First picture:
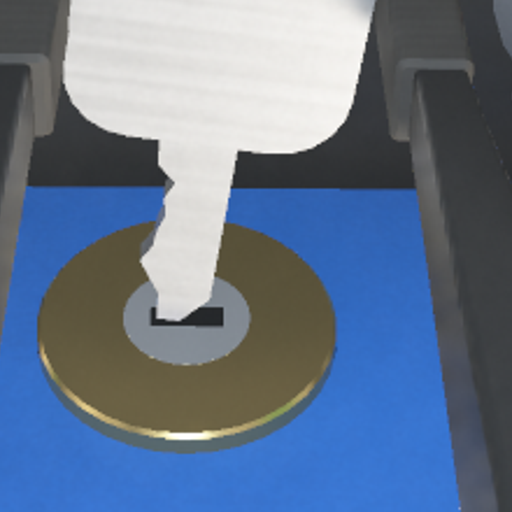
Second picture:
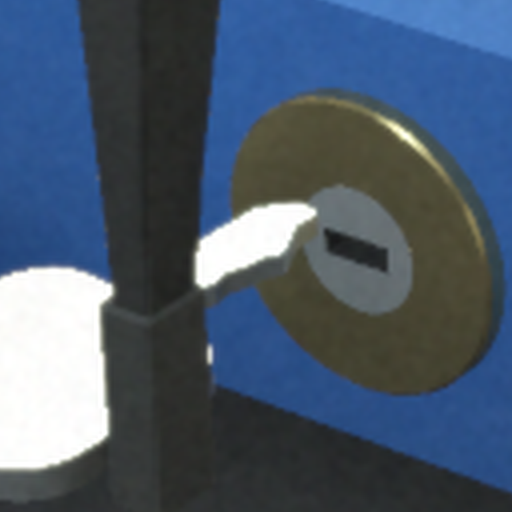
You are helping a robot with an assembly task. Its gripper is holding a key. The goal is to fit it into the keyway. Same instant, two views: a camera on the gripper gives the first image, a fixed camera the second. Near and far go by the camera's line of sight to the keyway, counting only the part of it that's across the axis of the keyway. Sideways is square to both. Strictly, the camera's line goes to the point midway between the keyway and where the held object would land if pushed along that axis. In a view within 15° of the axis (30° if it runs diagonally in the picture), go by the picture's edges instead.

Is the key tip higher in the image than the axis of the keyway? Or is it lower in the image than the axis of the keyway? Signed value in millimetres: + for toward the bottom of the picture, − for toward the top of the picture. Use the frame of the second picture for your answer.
-4.9

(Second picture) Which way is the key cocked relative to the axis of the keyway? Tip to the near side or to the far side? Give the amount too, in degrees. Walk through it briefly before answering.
Tip at (309, 219)
30 mm back along its center line: (68, 363)
If it were straight, that would be at (99, 356)
The difference has a component of 33.0 px to the far side
At about 7.23 px/mm, that's 33.0 / 7.23 = 4.6 mm
Its back end leans asin(4.6 / 30) = 9° that way, so its tip points to the near side
So: near side, 9°

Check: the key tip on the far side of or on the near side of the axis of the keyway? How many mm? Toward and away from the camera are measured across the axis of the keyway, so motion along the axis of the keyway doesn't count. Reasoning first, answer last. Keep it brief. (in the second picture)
The second picture: tip at (309, 219), keyway at (356, 250)
The first picture: tip at (168, 310), keyway at (186, 316)
Let g be the gap along the axis, d the offset away from the second picture's camera, and s the offset downward in the second picture
s ≈ -4.9 mm
In the second picture it looks 2.0 mm out along the axis: 0.73 g + 0.68 d + 0.01 s = 2.0
In the first picture it looks -1.8 mm across the axis (right is positive): 0.76 d - 0.65 s = -1.8
Solving: g = 8.9 mm, d = -6.6 mm
So: near side, 6.6 mm
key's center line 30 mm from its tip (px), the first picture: (212, 48)
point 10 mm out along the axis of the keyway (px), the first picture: (186, 245)
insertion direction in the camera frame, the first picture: [0.00, 0.85, 0.53]
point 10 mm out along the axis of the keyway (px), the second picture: (292, 293)
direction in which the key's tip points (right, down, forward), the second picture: [0.64, -0.47, 0.61]
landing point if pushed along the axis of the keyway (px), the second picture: (367, 180)
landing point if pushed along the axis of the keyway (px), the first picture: (168, 375)
